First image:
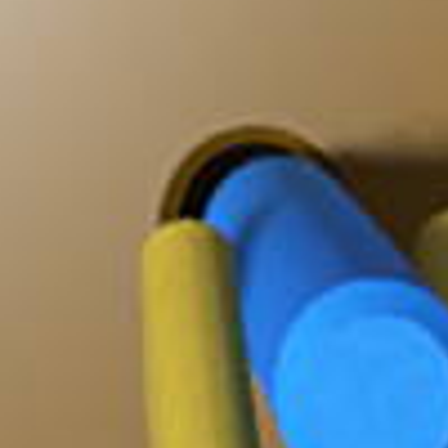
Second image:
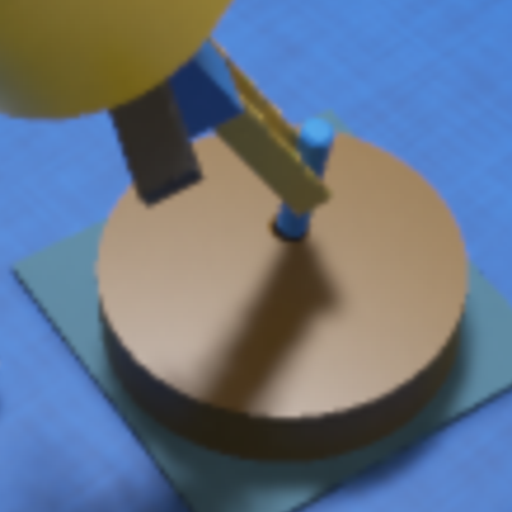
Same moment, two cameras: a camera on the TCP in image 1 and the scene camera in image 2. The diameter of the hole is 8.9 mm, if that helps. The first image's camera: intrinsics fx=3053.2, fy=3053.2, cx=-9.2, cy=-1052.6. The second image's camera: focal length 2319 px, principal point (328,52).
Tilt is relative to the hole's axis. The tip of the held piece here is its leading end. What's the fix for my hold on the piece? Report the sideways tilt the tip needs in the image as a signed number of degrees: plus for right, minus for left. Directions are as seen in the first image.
10°
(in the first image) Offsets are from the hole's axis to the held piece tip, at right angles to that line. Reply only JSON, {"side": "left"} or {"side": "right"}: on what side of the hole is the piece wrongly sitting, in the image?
{"side": "right"}
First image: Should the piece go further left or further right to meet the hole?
left
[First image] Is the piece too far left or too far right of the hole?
right
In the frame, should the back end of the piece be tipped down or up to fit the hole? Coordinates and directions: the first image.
down
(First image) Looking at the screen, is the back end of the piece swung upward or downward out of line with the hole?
upward
